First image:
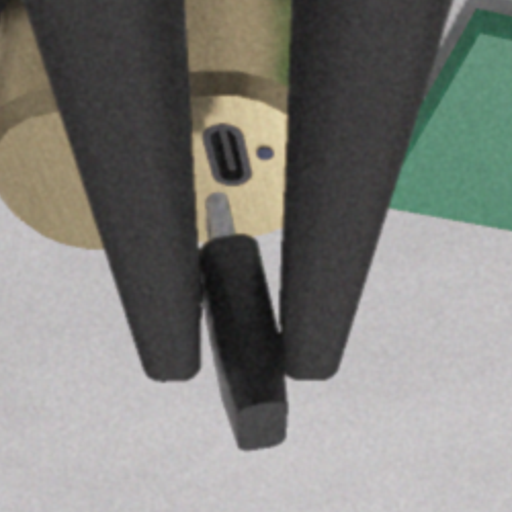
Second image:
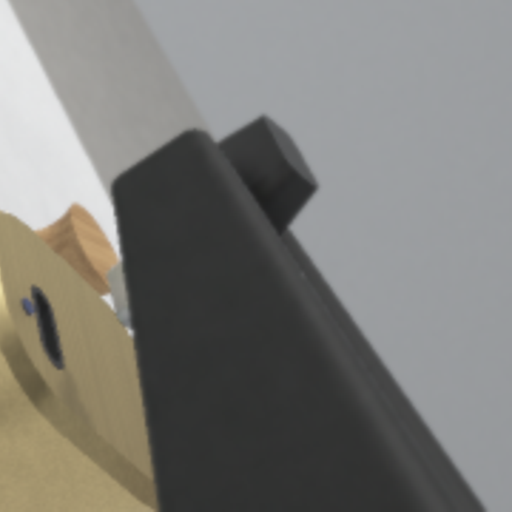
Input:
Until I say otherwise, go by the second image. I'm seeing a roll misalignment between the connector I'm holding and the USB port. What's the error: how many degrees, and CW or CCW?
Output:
9° CW
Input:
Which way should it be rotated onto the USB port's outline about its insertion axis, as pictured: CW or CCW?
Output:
CCW
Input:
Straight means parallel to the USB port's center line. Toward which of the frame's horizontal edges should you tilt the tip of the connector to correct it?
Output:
Toward the top edge
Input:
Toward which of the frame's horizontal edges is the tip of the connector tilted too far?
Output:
Toward the bottom edge
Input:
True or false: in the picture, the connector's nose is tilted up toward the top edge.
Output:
False
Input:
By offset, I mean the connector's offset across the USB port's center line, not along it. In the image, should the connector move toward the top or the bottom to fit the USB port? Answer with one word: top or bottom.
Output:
top
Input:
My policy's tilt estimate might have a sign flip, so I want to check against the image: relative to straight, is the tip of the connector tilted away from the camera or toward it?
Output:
The tip is tilted away from the camera.
